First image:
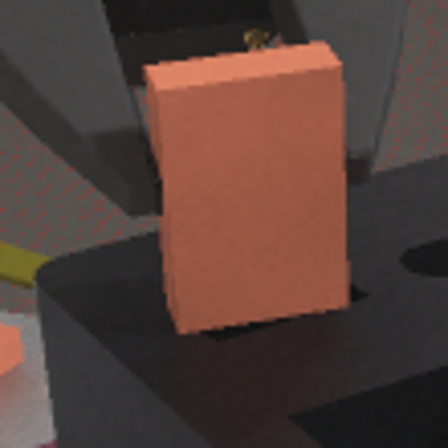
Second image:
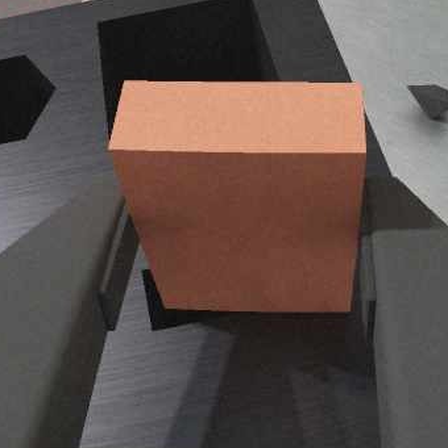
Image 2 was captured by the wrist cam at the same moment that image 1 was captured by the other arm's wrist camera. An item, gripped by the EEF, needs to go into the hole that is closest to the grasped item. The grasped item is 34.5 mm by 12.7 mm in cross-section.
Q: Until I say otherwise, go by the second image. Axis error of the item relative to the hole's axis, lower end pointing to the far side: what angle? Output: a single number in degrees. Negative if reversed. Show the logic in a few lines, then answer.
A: If it were straight, the item would be seen about 26° from end-on
It's seen about 28° from end-on
Its rear end leans 28 - 26 = 2° to the far side, so its lower end points to the near side
=> -2
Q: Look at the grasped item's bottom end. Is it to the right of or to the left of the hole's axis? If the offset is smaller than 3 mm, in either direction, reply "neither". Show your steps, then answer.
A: Lower end at x=258, y=282, hole at x=236, y=281
Gap along the axis ≈ 0.6 mm
Pushed straight in, it lands at x=258, y=283
Its miss has a component of 21.3 px right
Scale that way ≈ 5.23 px/mm
Offset = 21.3 / 5.23 = 4.1 mm
=> Right
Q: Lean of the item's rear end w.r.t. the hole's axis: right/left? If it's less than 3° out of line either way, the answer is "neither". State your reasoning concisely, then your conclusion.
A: Lower end at x=258, y=282
30 mm back along its center line: x=247, y=194
If it were straight, that would be at x=244, y=199
The difference has a component of 3.7 px right
At about 6.38 px/mm, that's 3.7 / 6.38 = 0.6 mm
Its rear end leans asin(0.6 / 30) = 1° that way, so its lower end points left
=> neither
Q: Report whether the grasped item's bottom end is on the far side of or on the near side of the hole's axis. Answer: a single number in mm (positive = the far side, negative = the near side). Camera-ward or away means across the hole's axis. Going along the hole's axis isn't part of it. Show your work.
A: The second image: lower end at x=258, y=282, hole at x=236, y=281
The first image: lower end at x=257, y=305, hole at x=278, y=306
Let g be the gap along the axis, d the offset away from the second image's camera, and s the offset to the right in the second image
s ≈ 4.1 mm
In the second image it looks -1.0 mm out along the axis: 0.44 g + 0.9 d - 0.03 s = -1.0
In the first image it looks 0.2 mm out along the axis: 0.9 g - 0.4 d - 0.19 s = 0.2
Solving: g = 0.5 mm, d = -1.2 mm
=> -1.2
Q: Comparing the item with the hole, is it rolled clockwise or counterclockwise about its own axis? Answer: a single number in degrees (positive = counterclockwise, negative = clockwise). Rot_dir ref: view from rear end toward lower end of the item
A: -16
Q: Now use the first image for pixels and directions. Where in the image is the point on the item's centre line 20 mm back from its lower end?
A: x=251, y=213
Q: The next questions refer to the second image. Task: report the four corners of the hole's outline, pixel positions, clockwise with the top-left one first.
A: x=141, y=270, x=315, y=231, x=334, y=289, x=152, y=331
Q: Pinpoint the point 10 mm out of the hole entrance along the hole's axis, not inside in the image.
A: x=230, y=257
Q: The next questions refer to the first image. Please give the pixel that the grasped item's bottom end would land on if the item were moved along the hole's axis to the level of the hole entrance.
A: x=257, y=308
